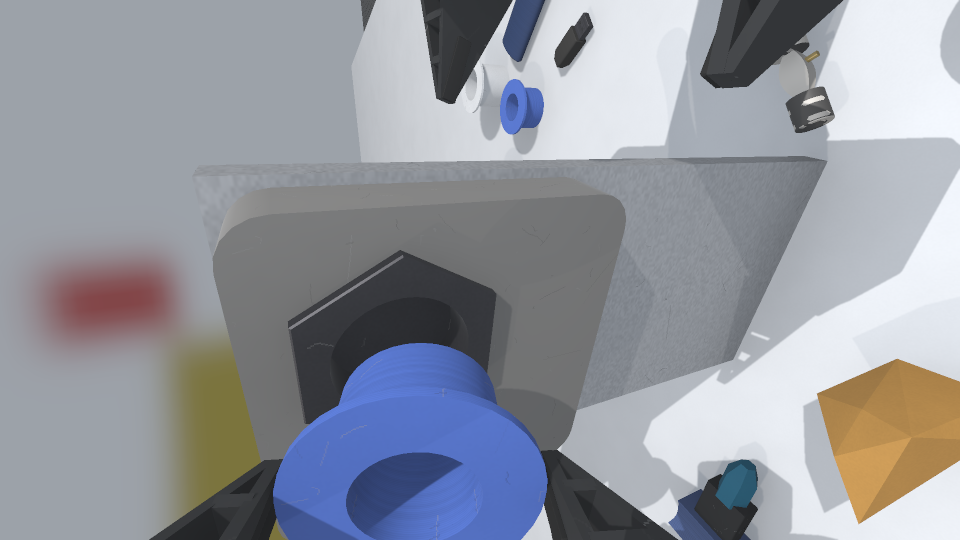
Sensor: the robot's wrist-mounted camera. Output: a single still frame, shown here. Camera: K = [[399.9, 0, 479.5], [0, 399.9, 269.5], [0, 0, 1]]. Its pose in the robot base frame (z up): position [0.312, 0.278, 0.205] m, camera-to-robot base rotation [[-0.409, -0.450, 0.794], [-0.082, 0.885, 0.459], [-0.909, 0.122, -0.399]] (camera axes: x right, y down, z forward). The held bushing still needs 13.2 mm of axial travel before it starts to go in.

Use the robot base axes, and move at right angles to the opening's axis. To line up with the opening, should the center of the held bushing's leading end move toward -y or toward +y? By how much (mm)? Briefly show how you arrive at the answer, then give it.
Move to the right ≈ 0.9 mm, along [0.00, -0.28, -0.96]
Move away from the viewer ≈ -3.2 mm, along [0.00, 0.96, -0.28]
y: 0.9 × -0.28 + -3.2 × 0.96 = -3.3 mm
So: -y, 3.3 mm
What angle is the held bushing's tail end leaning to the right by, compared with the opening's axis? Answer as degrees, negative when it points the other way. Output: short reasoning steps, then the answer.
Leading end at (419, 407)
20 mm back along its center line: (416, 490)
If it were straight, that would be at (452, 488)
The difference has a component of 34.0 px to the left
At about 5.99 px/mm, that's 34.0 / 5.99 = 5.7 mm
Its tail end leans asin(5.7 / 20) = 17° that way, so its leading end points to the right
So: -17
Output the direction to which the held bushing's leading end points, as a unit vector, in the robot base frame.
[0.95, 0.07, -0.32]
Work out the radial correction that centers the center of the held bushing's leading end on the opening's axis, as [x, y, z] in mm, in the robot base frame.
[0.0, -3.3, 0.0]
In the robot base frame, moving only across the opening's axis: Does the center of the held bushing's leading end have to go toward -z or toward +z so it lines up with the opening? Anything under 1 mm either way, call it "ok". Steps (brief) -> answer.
Move to the right ≈ 0.9 mm, along [0.00, -0.28, -0.96]
Move away from the viewer ≈ -3.2 mm, along [0.00, 0.96, -0.28]
z: 0.9 × -0.96 + -3.2 × -0.28 = 0.0 mm
So: ok
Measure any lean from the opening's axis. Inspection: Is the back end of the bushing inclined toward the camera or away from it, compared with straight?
The back end is inclined 9° toward the camera.
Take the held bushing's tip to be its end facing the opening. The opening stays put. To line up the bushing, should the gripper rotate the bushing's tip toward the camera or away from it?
Rotate the tip 9° toward the camera.
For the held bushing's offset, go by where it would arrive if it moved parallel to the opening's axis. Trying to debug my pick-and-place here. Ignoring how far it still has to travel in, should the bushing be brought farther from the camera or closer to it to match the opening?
Closer
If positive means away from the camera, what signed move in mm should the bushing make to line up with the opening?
-3.2 mm
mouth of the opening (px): (404, 357)
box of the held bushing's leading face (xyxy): [341, 343, 495, 462]
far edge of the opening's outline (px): (421, 401)
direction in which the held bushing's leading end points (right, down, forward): [-0.11, -0.40, 0.91]
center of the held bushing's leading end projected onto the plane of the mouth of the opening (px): (404, 368)
